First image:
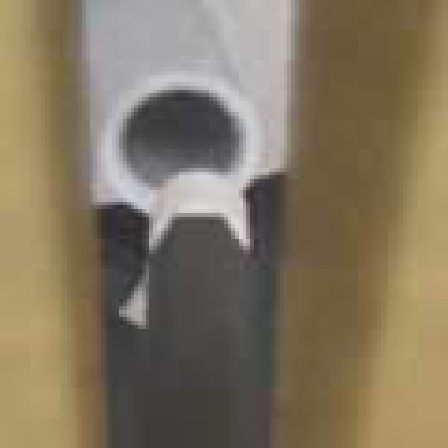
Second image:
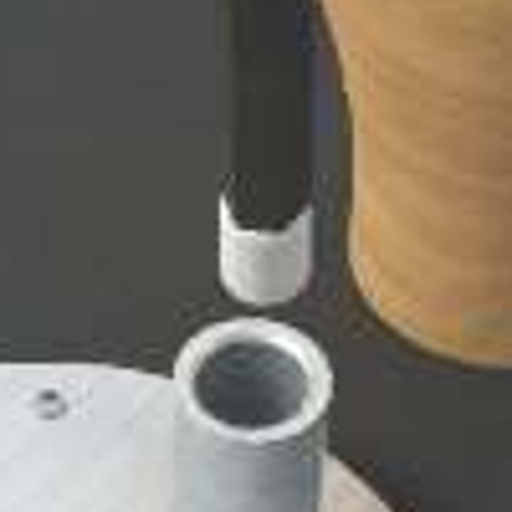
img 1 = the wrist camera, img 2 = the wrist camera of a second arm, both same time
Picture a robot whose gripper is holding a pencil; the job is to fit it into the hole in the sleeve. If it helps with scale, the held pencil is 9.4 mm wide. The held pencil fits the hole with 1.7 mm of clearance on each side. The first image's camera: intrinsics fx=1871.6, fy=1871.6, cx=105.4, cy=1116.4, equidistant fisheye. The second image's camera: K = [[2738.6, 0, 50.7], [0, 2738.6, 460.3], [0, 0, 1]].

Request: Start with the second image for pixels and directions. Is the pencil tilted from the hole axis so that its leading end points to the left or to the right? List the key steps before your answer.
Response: Leading end at (265, 273)
30 mm back along its center line: (265, 103)
If it were straight, that would be at (277, 69)
The difference has a component of 10.6 px to the left
At about 10.33 px/mm, that's 10.6 / 10.33 = 1.0 mm
Its rear end leans asin(1.0 / 30) = 2° that way, so its leading end points to the right
Answer: Right

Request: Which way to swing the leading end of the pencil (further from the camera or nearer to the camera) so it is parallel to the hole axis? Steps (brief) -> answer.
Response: If it were straight, the pencil would be seen about 41° from end-on
It's seen about 33° from end-on
Its rear end leans 41 - 33 = 8° nearer to the camera, so its leading end points further from the camera
Answer: Nearer

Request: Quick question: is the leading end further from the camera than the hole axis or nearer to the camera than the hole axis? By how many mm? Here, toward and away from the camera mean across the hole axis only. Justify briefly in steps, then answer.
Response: The second image: leading end at (265, 273), hole at (252, 379)
The first image: leading end at (199, 211), hole at (181, 145)
Let g be the gap along the axis, d the offset away from the second image's camera, and s the offset to the right in the second image
s ≈ 0.8 mm
In the second image it looks 11.4 mm out along the axis: 0.63 g + 0.78 d = 11.4
In the first image it looks -0.4 mm across the axis (right is positive): 0.79 d - 0.62 s = -0.4
Solving: g = 17.9 mm, d = 0.1 mm
Answer: 0.1 mm further

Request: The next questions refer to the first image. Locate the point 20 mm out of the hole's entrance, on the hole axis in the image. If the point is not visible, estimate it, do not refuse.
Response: (203, 211)

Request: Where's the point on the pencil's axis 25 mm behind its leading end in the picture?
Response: (198, 291)

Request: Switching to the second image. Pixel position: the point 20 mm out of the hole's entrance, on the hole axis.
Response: (259, 260)

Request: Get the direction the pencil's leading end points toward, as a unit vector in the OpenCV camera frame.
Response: [0.07, 0.49, 0.87]

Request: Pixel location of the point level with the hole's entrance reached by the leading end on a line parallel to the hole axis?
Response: (258, 379)

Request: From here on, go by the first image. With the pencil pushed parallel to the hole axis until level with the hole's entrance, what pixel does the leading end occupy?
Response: (179, 151)

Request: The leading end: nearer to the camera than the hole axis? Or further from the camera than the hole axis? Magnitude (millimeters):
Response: 0.6 mm further
